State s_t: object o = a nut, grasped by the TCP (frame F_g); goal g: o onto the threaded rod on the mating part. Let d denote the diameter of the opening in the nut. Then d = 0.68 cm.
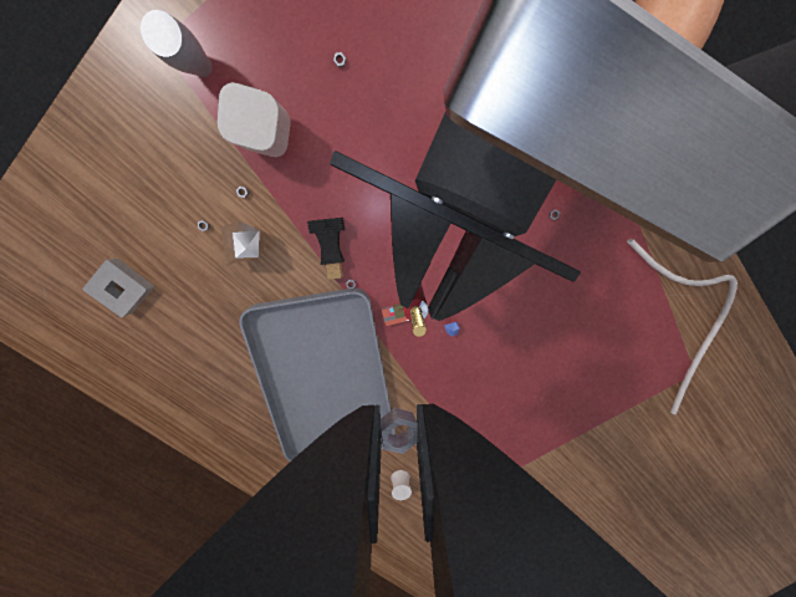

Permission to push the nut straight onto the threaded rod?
Not yet. Swing the nut's tail end 12° to the left and 7° further from the camera, pivoting on its leading end. Move the nut 10.8 mm to the right and 1.6 mm further from the camera. Then guide it straight on.
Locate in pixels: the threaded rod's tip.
[419, 331]
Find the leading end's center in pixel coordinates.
[396, 424]
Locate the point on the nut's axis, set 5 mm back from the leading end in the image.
[400, 436]
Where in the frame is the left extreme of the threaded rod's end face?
[413, 331]
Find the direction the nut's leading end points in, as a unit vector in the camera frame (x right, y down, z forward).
[-0.21, -0.23, 0.95]
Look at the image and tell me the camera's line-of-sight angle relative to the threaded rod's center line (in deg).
29
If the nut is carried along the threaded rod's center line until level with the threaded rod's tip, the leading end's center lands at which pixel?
[395, 330]
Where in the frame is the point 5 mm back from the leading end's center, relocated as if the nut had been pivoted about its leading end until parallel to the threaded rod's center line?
[397, 438]
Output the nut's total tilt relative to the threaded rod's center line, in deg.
14
